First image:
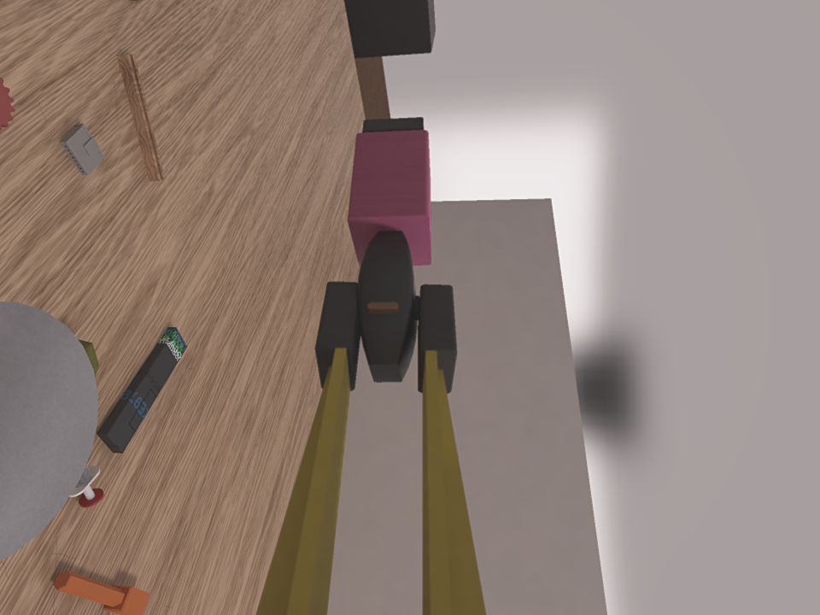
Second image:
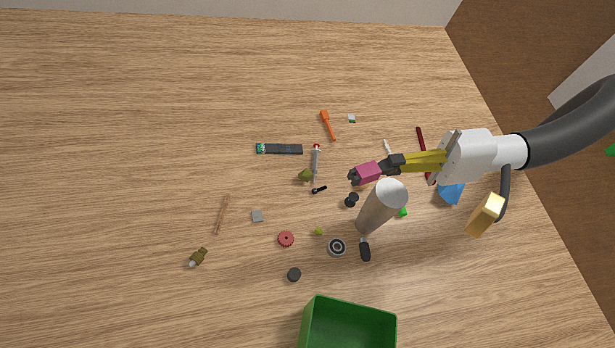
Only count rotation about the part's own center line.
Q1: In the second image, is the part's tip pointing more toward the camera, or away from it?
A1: toward
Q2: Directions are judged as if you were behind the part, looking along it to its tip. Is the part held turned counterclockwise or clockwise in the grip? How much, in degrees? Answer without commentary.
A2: counterclockwise, 5°
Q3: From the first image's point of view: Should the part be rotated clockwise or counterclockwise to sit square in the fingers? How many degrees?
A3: clockwise, 5°
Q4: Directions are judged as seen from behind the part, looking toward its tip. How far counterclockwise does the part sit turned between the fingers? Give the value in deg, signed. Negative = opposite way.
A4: 5
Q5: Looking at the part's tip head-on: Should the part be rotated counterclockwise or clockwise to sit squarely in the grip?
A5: counterclockwise
